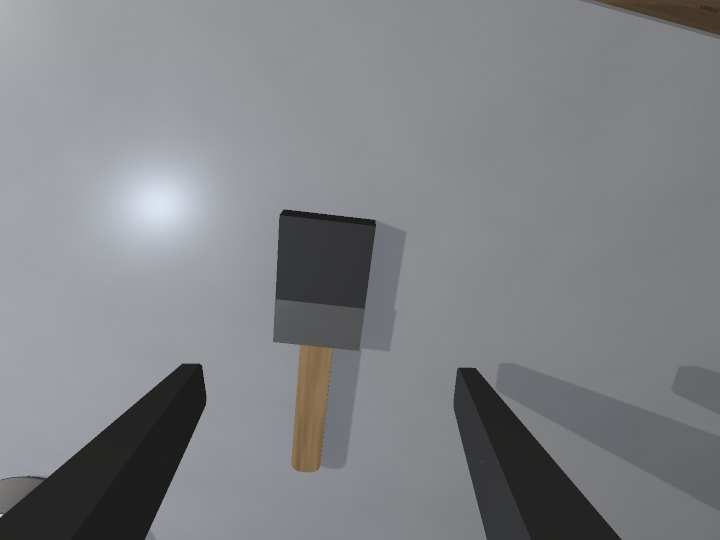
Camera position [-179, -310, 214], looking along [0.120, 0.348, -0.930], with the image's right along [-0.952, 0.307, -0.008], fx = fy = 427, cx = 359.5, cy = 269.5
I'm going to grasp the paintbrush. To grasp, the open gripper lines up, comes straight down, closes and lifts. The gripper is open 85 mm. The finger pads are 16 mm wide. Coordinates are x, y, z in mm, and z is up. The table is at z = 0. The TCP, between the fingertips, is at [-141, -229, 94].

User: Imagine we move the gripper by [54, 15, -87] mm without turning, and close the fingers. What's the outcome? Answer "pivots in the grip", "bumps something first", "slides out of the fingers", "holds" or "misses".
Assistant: bumps something first
